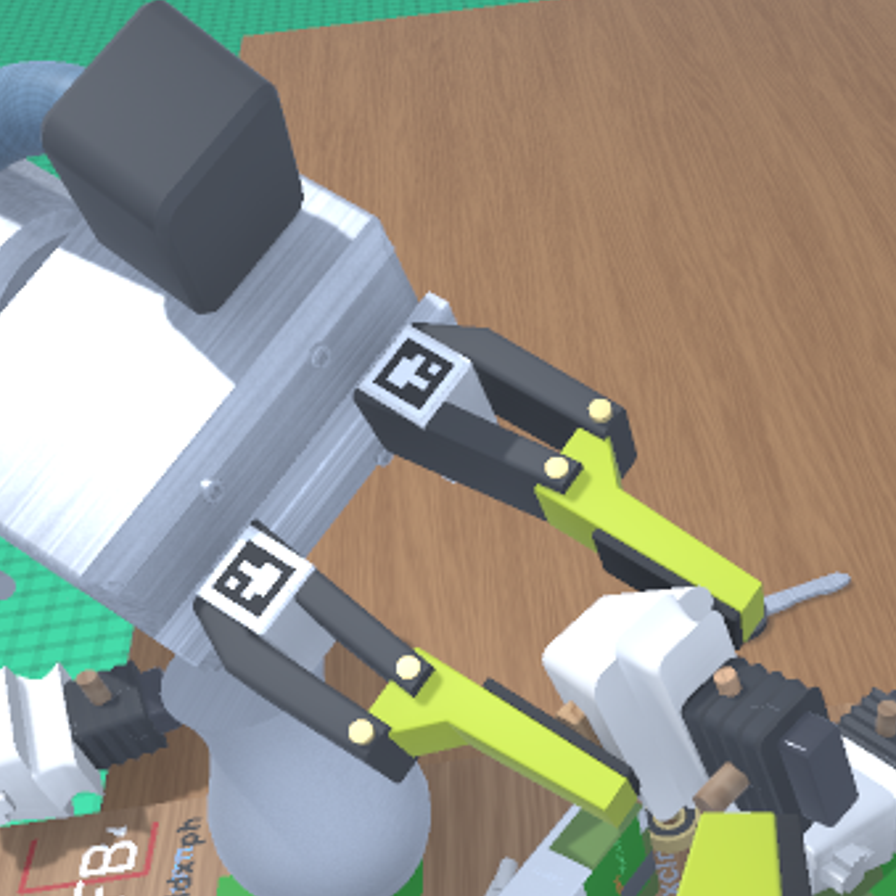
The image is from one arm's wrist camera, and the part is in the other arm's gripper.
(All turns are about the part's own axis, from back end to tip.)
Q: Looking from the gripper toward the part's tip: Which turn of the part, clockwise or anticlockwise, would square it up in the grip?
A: clockwise
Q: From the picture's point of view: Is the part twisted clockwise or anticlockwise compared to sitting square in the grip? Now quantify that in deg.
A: clockwise, 14.3 degrees
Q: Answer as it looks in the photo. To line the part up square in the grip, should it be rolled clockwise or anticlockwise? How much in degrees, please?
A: anticlockwise, 14.3 degrees
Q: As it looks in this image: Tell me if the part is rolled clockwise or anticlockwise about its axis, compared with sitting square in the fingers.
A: clockwise
